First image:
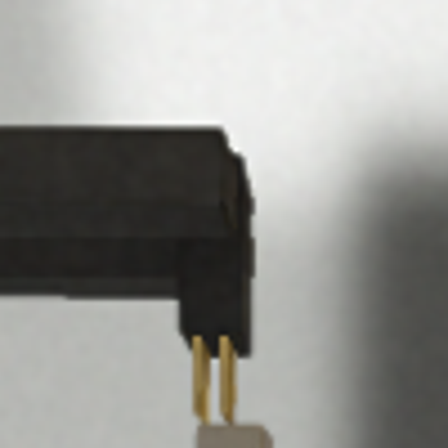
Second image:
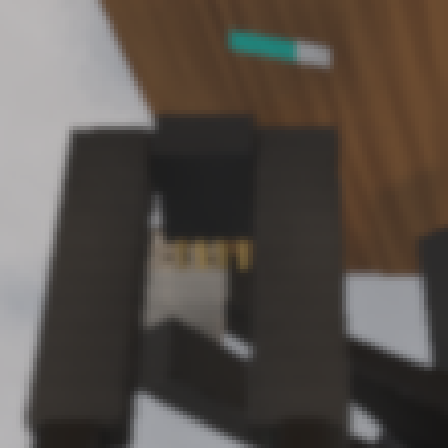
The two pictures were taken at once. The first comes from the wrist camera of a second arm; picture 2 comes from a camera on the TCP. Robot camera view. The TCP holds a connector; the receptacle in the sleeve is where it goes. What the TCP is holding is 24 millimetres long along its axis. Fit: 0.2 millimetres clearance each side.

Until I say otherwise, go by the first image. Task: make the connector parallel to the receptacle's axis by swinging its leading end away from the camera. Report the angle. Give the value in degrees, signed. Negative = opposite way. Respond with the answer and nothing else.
4
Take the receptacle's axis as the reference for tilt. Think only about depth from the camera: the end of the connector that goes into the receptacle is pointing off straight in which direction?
Toward the camera
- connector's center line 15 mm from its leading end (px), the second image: x=206, y=182
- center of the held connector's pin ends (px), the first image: x=214, y=420
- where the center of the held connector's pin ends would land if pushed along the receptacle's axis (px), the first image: x=214, y=424
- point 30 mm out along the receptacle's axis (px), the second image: x=176, y=79
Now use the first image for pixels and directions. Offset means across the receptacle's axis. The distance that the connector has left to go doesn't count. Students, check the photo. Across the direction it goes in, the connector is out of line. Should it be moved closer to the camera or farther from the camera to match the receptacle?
Farther
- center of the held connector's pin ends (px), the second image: x=213, y=259
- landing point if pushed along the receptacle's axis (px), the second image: x=213, y=261
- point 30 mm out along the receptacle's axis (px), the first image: x=239, y=119
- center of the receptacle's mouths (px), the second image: x=180, y=249
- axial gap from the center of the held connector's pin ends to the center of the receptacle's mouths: 0.4 mm
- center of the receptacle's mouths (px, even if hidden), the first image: x=236, y=429
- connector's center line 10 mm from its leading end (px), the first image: x=216, y=316
